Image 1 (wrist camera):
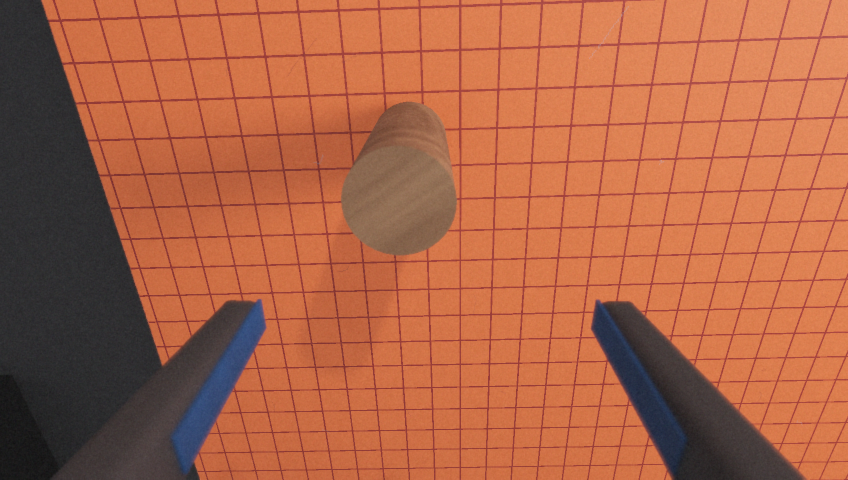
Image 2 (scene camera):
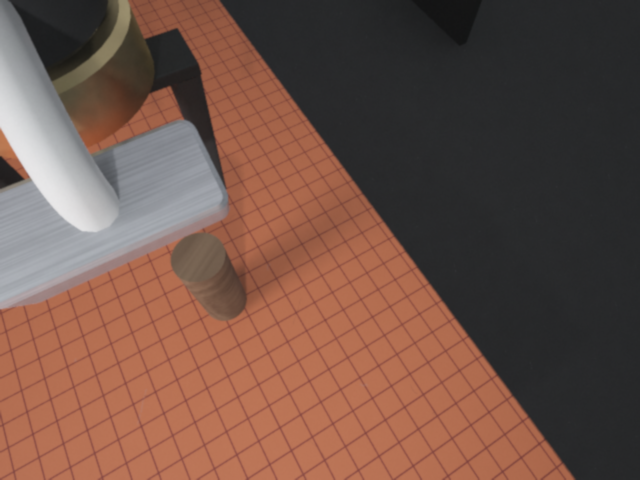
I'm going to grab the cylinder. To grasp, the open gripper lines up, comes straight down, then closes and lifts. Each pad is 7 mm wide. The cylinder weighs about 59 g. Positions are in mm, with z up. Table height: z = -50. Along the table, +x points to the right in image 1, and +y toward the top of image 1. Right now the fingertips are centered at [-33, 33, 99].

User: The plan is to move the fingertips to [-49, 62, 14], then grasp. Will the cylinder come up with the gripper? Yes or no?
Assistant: No

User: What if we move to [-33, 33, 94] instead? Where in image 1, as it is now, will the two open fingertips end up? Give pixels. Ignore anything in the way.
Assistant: [271, 300] and [585, 301]

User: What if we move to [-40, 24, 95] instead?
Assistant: [246, 337] and [550, 338]

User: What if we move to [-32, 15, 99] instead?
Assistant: [281, 380] and [586, 381]

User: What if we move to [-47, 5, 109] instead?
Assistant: [204, 444] and [522, 446]

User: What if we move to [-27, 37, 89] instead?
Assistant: [301, 275] and [606, 276]

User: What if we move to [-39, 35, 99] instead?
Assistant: [232, 306] and [562, 307]

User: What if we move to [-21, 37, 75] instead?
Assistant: [338, 250] and [611, 250]
